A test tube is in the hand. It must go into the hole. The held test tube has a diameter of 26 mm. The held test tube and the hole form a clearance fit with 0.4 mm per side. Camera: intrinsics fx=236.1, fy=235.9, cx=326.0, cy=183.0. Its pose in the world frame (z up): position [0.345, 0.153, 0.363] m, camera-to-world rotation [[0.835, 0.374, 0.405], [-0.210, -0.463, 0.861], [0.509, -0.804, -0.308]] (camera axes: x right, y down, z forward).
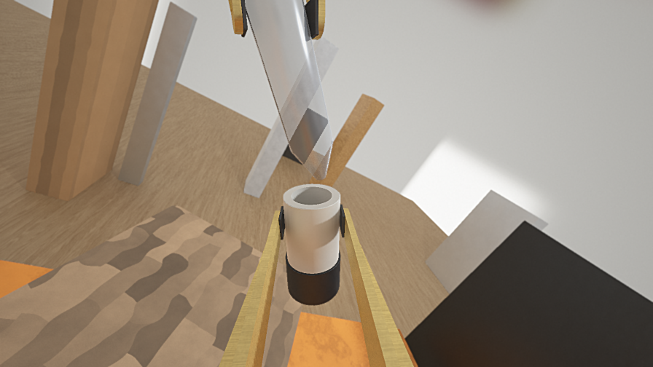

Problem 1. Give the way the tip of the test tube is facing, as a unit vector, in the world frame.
[0.70, 0.03, -0.72]

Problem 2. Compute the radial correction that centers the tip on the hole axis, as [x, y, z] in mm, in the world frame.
[-5.4, -0.7, -3.1]

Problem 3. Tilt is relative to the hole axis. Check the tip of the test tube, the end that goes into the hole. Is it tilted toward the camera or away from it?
Away from it

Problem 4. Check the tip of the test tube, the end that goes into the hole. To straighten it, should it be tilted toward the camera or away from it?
Toward the camera

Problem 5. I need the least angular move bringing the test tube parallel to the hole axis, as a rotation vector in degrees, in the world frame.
[-5, 14, -4]

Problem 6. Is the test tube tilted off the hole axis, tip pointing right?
yes

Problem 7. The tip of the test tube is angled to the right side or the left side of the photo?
It is angled to the right side.

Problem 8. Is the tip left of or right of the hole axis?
right

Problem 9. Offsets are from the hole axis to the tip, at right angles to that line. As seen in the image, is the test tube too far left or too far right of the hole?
Too far right

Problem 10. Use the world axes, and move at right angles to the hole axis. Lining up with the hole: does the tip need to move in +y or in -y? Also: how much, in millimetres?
-y, 0.7 mm
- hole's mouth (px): (311, 195)
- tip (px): (320, 177)
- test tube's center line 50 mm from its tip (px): (299, 99)
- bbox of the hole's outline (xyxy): [291, 186, 332, 204]
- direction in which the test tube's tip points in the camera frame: [0.21, 0.82, 0.53]
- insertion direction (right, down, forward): [0.00, 0.92, 0.40]
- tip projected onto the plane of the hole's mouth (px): (320, 193)
